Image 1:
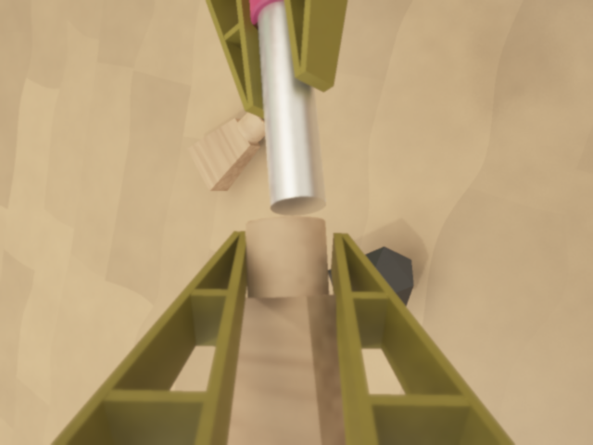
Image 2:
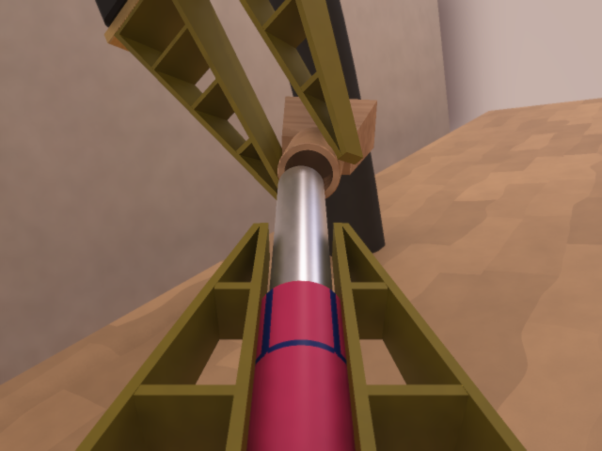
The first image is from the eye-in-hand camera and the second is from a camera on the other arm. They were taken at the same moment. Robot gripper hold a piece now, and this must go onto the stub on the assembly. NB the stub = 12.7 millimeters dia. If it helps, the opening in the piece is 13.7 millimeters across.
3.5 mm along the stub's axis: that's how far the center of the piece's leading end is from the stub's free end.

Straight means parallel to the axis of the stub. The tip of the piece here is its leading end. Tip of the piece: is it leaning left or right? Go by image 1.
Right.
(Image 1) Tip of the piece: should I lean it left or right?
Left.
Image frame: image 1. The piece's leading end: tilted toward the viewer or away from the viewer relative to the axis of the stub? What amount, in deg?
Toward, 10.6°
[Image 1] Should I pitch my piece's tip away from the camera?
Yes.
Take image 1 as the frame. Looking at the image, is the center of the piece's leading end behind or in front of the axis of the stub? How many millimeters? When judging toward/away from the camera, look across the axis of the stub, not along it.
In front, 0.2 mm
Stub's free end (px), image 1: [298, 206]
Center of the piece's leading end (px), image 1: [285, 221]
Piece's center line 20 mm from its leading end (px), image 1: [289, 312]
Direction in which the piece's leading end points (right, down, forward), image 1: [-0.04, -0.99, 0.13]
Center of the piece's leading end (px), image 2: [308, 173]
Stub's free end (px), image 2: [301, 186]
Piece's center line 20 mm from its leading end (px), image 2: [317, 152]
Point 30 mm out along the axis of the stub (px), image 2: [301, 144]
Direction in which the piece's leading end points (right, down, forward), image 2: [-0.15, 0.43, -0.89]
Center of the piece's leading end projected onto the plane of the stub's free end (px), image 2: [308, 179]
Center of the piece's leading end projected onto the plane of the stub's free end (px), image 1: [284, 207]
